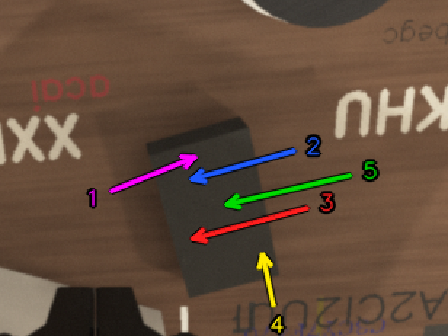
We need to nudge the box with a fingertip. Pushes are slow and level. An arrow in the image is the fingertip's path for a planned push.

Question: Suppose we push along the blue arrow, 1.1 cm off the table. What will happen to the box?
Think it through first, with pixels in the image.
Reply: The push goes from (293, 150) to (192, 179).
In the image, it goes mostly left.
The center of mass is at (213, 210).
The push's line passes above the center of mass.
Pushing left, above the center of mass, turns it counterclockwise.
Answer: It slides, and turns counterclockwise by about 40° (seen from above).
